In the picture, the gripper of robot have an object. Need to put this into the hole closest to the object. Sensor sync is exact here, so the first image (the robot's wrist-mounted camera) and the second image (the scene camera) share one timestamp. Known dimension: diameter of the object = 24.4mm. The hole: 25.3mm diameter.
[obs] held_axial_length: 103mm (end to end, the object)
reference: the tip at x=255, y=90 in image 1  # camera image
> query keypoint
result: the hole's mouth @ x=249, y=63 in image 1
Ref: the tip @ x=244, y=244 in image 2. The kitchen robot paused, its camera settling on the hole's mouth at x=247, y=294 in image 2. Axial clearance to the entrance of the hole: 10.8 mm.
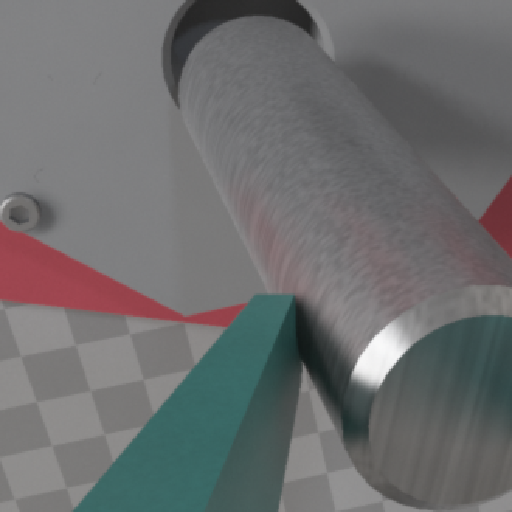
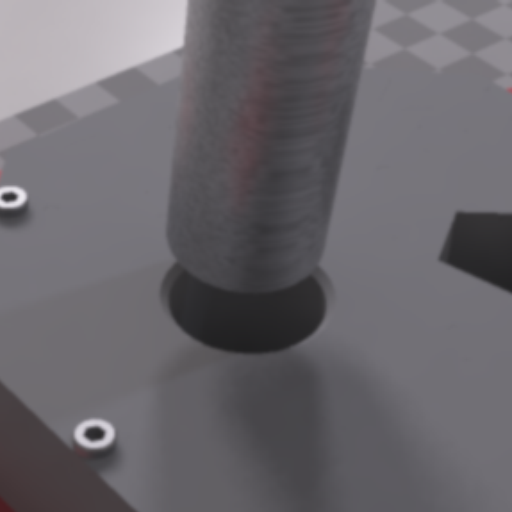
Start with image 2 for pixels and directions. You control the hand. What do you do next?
Swing the object's rear end 4° left and 6° to the far side, pivoting on its tip. Shift the object 1.1 mm right and 0.8 mm to the far side. Then slide it straight in.
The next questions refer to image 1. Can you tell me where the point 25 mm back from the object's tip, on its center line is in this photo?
x=290, y=142
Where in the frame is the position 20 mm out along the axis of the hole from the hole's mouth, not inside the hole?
x=258, y=99
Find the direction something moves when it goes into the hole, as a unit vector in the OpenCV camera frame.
[-0.22, -0.48, 0.85]
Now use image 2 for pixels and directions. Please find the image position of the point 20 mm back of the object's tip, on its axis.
x=259, y=144
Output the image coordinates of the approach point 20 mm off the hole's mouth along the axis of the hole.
x=254, y=192
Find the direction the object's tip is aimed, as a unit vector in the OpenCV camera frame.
[-0.05, 0.62, 0.78]
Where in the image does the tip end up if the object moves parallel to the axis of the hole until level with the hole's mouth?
x=240, y=297
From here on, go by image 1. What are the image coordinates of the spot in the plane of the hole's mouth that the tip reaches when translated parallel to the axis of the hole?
x=250, y=71
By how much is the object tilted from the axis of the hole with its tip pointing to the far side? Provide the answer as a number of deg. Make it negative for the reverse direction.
-1
